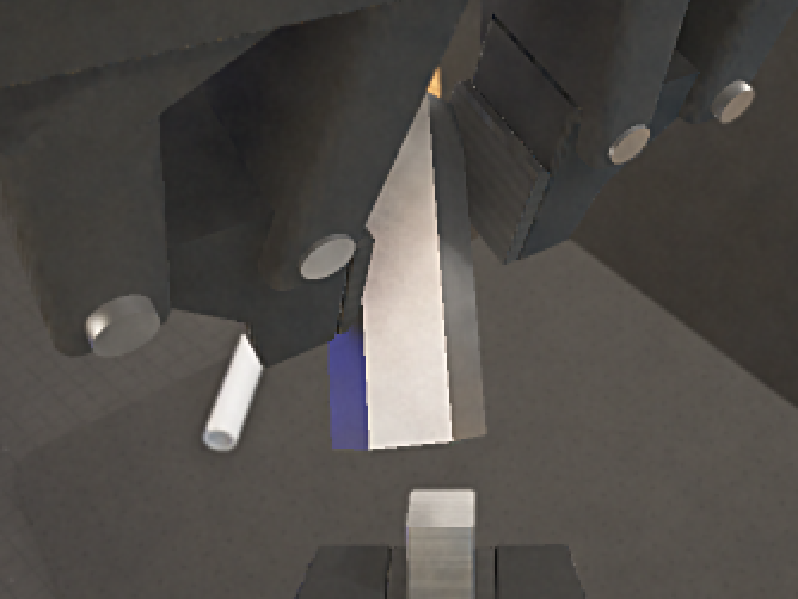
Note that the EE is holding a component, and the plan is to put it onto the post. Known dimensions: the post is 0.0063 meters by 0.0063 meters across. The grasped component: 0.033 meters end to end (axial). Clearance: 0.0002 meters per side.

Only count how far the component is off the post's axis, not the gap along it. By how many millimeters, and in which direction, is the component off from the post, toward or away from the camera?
0.7 mm away from the camera

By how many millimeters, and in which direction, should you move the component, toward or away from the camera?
0.7 mm toward the camera

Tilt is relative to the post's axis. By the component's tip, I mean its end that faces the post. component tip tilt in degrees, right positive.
3

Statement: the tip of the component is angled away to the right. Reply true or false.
true

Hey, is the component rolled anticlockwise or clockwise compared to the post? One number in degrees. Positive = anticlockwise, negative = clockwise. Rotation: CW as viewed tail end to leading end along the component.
6

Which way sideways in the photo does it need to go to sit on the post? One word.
right

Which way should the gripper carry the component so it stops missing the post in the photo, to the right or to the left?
It should carry it to the right.

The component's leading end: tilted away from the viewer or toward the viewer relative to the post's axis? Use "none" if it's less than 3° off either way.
Toward

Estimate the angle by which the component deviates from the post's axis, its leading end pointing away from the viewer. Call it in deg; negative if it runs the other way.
-25

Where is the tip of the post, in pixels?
(441, 508)

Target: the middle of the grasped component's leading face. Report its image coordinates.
(410, 444)

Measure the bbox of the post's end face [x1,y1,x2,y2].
[405, 490, 474, 527]

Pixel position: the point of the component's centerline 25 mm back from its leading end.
(395, 190)

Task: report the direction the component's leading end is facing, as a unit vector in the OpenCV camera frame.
[0.08, 0.96, -0.26]

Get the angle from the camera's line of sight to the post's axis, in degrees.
59°

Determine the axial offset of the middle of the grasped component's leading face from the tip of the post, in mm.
6.3 mm

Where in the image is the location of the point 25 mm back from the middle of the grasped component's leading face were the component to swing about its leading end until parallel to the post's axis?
(406, 191)

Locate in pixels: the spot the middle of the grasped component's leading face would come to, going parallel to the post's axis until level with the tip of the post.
(410, 505)
